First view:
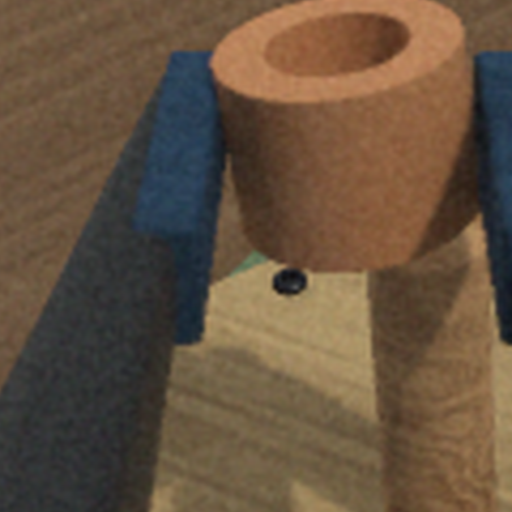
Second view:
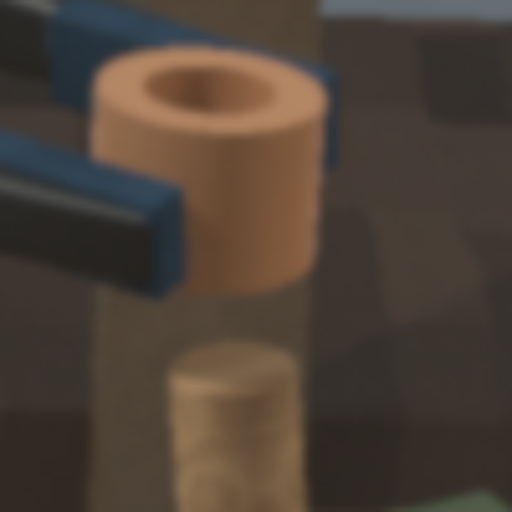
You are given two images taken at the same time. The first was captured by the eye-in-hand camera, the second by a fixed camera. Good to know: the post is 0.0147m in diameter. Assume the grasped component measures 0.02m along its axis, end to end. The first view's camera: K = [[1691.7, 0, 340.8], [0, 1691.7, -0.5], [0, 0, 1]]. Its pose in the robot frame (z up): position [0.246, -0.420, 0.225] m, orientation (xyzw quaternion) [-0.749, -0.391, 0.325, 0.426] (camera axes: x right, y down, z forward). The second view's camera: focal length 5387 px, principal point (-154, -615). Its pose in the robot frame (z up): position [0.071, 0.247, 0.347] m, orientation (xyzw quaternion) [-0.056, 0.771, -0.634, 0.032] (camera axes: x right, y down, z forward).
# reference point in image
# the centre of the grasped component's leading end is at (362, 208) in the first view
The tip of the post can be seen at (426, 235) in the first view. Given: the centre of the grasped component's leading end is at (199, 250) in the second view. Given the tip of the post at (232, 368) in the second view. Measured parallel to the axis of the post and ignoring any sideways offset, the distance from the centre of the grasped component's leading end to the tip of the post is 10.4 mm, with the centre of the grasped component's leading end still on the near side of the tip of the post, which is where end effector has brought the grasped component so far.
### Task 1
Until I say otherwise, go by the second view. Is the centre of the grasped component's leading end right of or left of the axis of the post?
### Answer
Left
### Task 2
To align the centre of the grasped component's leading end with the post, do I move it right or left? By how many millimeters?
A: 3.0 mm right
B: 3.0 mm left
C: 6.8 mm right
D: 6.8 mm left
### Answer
A
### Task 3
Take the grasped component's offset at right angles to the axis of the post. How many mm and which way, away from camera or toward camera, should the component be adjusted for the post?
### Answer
10.6 mm toward the camera.
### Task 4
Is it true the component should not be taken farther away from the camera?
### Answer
Yes
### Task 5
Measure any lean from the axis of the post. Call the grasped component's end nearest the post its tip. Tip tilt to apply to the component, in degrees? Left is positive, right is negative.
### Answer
-7°
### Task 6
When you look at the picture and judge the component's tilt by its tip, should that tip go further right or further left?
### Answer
The tip should go further right.
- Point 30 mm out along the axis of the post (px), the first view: (415, 11)
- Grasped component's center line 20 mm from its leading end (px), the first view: (336, 43)
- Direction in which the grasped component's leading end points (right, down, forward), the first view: [0.14, 0.91, 0.39]
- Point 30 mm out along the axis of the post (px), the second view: (217, 125)
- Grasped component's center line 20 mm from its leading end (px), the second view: (210, 90)
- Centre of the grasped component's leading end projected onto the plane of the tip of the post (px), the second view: (204, 333)
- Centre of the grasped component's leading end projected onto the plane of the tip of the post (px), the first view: (367, 283)
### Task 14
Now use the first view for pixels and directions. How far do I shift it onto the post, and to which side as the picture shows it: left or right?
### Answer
7.1 mm to the right
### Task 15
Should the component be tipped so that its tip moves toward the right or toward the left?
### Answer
Its tip should move toward the left.
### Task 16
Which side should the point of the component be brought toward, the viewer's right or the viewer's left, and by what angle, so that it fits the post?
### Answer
The viewer's left, 4°
